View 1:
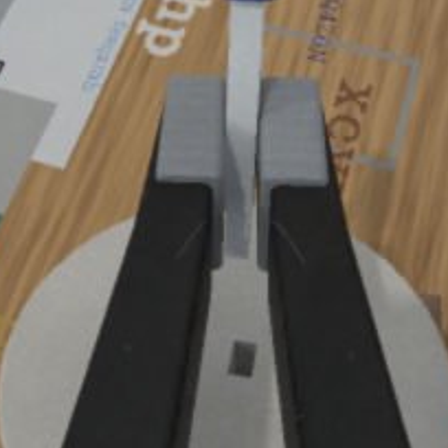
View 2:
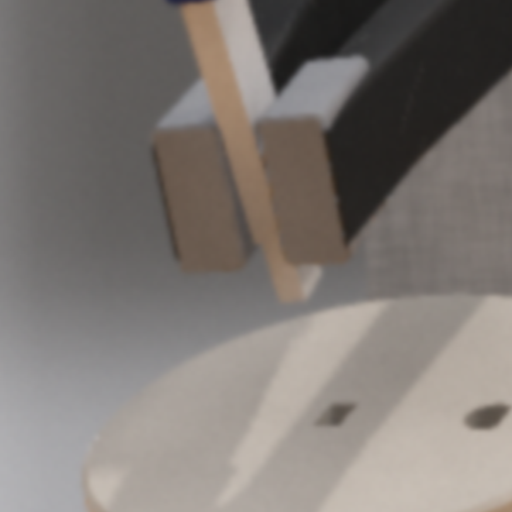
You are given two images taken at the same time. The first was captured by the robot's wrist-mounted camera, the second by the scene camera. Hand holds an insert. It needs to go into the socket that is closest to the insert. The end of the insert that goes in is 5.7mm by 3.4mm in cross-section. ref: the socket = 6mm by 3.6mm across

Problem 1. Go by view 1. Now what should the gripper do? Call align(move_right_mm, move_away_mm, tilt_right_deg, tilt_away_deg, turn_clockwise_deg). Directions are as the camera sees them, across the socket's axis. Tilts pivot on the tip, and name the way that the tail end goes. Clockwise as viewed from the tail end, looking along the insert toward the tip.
align(1.0, -5.4, -1, -10, 4)

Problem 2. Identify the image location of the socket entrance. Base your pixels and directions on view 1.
(242, 358)

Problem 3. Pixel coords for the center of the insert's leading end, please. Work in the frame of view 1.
(237, 245)

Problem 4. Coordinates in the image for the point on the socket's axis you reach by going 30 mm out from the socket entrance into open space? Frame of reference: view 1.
(245, 220)

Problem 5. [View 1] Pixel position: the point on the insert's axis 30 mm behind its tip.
(246, 61)

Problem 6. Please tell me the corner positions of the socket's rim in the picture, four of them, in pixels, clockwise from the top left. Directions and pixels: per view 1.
(234, 340), (257, 343), (251, 378), (227, 374)

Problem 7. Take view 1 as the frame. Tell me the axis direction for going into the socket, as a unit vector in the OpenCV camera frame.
[0.01, 0.82, 0.57]

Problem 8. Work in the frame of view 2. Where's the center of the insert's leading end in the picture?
(301, 288)

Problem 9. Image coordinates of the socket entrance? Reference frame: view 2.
(335, 414)

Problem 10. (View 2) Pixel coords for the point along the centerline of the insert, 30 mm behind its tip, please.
(233, 65)

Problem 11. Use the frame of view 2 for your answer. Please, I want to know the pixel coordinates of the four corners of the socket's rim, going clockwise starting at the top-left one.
(332, 403), (358, 403), (338, 426), (311, 425)

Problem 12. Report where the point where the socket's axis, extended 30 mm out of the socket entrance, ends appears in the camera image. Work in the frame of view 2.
(288, 183)

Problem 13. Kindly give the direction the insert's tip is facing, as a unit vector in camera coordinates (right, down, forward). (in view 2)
[0.23, 0.89, 0.40]

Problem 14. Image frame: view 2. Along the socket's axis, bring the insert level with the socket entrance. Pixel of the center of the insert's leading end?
(331, 434)

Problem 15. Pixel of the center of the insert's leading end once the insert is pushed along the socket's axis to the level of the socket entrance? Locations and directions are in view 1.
(236, 328)

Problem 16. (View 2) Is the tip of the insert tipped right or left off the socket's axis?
Right

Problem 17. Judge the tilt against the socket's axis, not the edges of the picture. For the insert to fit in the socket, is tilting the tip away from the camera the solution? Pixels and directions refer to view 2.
No

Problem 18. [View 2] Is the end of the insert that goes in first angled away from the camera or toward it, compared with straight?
away
